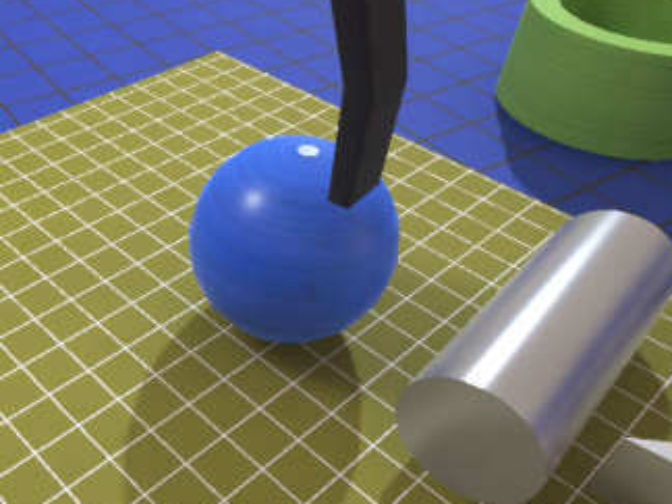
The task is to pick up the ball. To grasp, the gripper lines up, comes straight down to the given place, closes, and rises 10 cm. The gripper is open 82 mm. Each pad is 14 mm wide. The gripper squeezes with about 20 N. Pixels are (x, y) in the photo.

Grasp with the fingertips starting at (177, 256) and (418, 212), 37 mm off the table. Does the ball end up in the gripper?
Yes.
